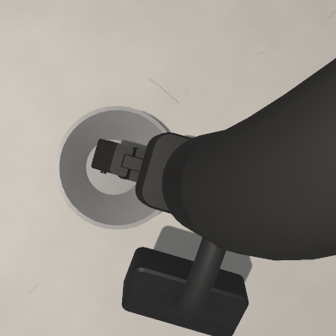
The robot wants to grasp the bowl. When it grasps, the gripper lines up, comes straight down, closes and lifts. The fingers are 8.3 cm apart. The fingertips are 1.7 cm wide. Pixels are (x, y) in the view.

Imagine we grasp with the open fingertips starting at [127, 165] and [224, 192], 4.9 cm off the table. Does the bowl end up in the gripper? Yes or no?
No
